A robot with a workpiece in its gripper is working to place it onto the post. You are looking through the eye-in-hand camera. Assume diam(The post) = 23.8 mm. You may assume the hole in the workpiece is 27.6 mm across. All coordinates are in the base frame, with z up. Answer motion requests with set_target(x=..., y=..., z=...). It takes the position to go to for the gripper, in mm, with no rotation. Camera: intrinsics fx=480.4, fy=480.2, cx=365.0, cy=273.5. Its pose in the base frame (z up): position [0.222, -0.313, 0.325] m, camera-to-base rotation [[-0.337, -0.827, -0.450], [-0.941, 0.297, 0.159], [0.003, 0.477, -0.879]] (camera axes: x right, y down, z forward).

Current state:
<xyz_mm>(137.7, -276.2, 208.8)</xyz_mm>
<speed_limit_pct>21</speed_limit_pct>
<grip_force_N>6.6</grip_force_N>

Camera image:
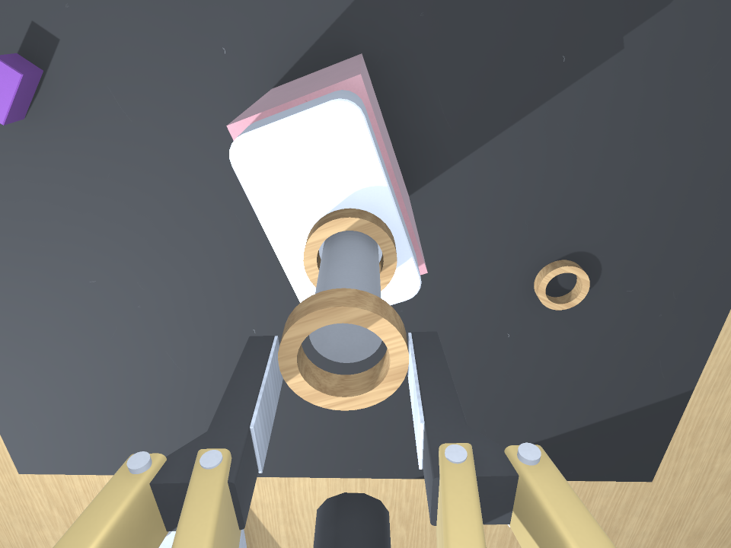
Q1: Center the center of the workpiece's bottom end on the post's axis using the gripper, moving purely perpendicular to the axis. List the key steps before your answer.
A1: Now at (137.7, -276.2, 208.8)
Move by (0.5, -0.5, 0.0)
x: 137.7 + 0.5 = 138.2
y: -276.2 - 0.5 = -276.7
z: 208.8 + 0.0 = 208.8
Answer: set_target(x=138.2, y=-276.7, z=208.8)

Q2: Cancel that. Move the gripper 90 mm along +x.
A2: set_target(x=227.7, y=-276.2, z=208.8)
